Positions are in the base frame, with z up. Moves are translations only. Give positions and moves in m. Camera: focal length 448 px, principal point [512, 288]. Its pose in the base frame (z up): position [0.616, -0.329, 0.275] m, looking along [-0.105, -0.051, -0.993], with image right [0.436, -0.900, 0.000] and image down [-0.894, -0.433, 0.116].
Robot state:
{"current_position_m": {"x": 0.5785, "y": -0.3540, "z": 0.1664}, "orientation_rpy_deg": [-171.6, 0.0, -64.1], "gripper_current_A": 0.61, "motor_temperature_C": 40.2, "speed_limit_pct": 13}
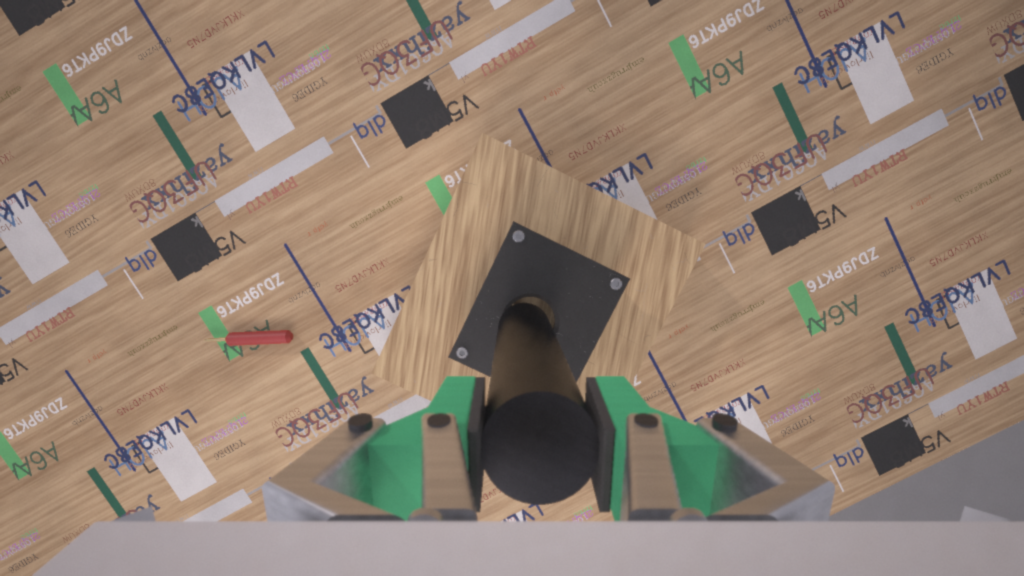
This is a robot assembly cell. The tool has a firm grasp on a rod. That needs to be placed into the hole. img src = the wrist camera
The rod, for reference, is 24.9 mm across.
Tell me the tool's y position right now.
-0.3540 m
